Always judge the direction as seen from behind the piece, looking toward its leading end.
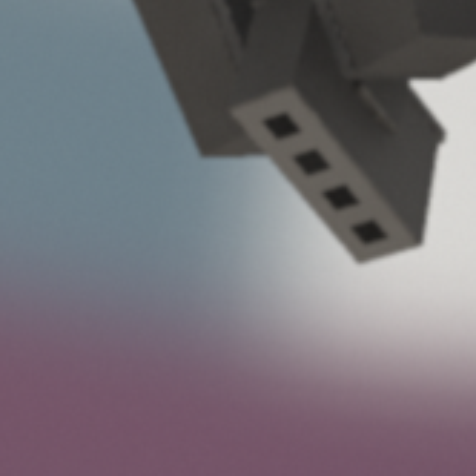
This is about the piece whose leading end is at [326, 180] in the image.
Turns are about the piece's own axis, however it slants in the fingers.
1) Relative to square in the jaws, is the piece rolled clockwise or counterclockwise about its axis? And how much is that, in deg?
8° counterclockwise
